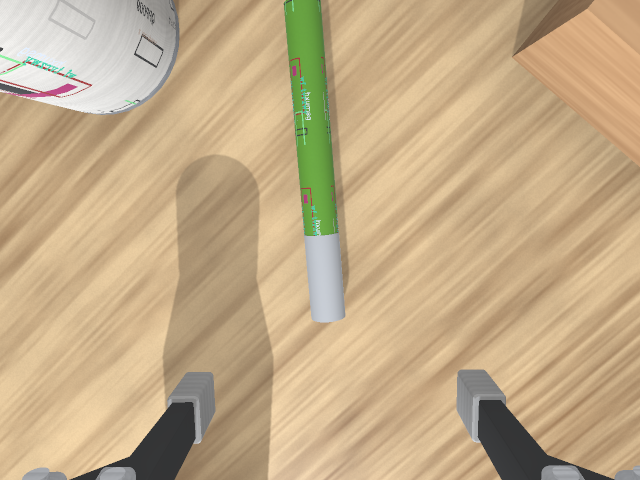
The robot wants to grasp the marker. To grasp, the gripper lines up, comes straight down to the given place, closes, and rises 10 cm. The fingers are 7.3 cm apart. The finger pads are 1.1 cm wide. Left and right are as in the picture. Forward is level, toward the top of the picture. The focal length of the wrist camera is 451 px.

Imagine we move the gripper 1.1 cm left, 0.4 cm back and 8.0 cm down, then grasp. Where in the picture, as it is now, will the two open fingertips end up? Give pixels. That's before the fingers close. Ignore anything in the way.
(234, 321) and (387, 319)

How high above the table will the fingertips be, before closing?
0.6 cm

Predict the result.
It's held firmly, and lifts cleanly.
